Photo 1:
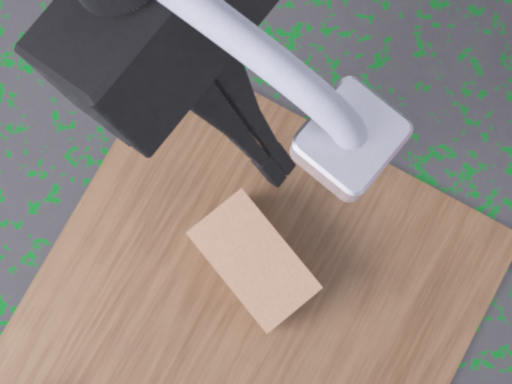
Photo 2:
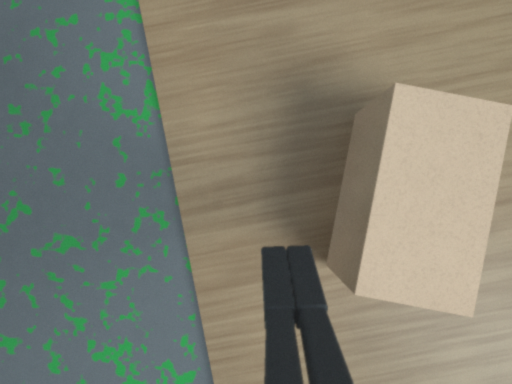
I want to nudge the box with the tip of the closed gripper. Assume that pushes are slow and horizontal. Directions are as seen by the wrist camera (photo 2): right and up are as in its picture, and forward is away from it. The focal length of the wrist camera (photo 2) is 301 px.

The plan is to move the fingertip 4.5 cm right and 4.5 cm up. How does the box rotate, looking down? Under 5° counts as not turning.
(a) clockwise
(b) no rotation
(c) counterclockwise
a

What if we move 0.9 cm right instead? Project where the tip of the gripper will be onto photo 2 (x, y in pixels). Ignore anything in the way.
(309, 255)
